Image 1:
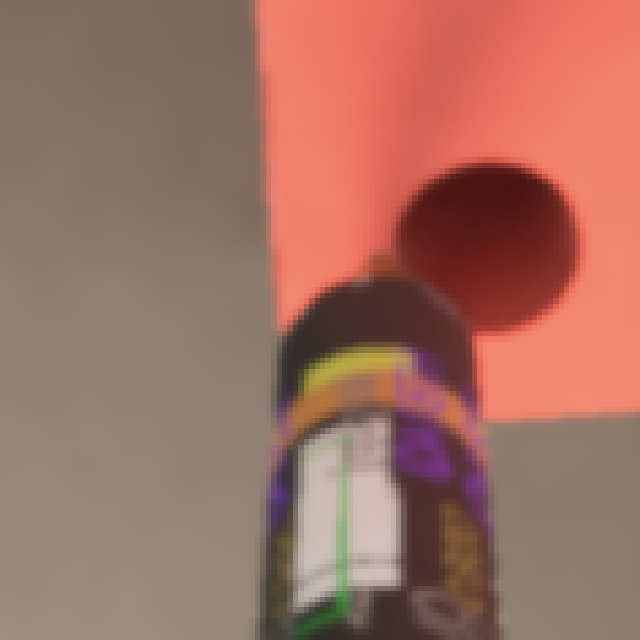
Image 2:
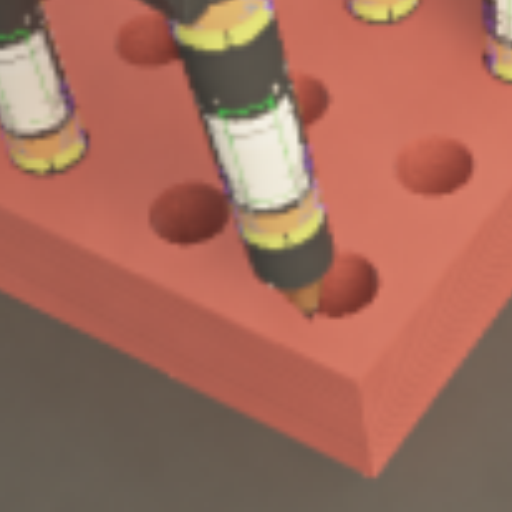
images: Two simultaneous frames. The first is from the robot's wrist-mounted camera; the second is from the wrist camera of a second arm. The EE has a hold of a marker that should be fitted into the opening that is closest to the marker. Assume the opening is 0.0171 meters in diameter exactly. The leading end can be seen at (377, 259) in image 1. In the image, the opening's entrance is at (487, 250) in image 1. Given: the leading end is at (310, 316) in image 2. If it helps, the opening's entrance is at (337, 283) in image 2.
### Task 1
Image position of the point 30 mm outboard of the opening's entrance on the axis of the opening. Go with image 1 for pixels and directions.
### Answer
(533, 408)
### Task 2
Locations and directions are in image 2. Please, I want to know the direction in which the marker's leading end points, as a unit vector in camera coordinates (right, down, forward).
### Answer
[0.03, 0.44, 0.90]
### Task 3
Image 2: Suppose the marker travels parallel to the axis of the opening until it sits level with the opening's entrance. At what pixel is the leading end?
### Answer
(310, 316)
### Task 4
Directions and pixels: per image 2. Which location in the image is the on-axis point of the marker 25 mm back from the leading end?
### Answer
(287, 240)
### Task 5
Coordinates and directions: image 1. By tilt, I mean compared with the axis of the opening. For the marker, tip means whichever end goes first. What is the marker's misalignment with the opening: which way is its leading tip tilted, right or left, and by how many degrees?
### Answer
Right, 4 degrees
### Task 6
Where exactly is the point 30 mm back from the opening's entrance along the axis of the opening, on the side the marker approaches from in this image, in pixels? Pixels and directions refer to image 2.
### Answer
(320, 181)
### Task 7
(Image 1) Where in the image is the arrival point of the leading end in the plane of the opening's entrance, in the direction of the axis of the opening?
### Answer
(377, 258)
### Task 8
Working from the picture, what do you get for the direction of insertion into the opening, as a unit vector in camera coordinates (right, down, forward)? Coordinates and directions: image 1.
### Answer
[-0.10, -0.46, 0.88]
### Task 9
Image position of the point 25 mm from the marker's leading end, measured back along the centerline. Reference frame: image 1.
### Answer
(378, 390)
